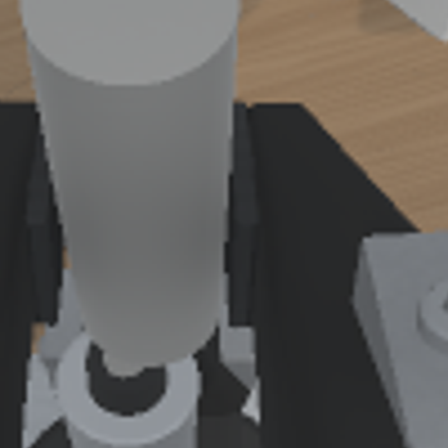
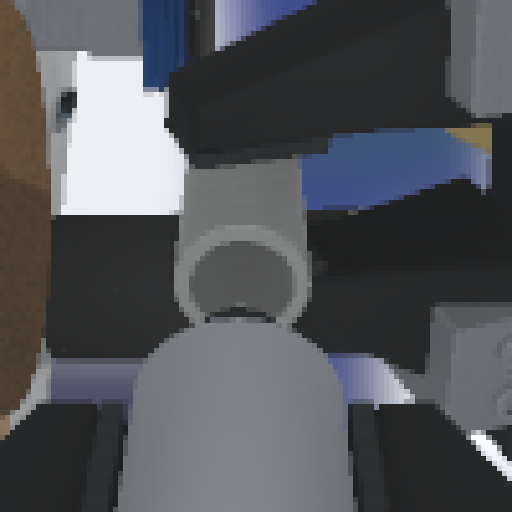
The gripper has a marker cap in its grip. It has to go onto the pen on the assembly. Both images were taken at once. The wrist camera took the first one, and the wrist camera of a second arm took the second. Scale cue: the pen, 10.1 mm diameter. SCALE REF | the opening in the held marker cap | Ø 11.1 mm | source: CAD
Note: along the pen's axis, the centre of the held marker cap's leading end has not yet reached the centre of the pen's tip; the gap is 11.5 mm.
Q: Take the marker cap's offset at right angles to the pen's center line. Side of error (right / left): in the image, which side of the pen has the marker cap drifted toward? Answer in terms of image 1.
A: Right

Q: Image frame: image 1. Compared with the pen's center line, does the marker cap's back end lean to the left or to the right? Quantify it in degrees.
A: left, 1°

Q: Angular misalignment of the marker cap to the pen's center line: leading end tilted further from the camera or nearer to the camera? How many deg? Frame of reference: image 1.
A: 0°

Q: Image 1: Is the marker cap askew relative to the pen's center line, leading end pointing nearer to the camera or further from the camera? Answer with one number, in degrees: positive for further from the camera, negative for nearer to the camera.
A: 0

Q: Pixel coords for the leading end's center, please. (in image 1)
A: (150, 305)

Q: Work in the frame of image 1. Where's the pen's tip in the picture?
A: (123, 342)

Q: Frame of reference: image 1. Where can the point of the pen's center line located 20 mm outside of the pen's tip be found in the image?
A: (115, 271)

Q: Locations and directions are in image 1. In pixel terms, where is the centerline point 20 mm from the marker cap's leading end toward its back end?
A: (144, 217)

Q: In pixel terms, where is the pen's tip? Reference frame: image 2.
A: (240, 318)

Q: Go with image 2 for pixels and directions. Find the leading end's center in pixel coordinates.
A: (242, 286)

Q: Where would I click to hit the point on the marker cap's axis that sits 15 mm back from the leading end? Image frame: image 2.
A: (243, 218)

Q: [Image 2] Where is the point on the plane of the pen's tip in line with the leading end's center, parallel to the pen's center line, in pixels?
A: (241, 346)

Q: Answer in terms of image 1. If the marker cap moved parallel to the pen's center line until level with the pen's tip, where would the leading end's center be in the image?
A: (152, 343)

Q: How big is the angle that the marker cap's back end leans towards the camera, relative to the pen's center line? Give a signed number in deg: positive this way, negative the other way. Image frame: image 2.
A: 1
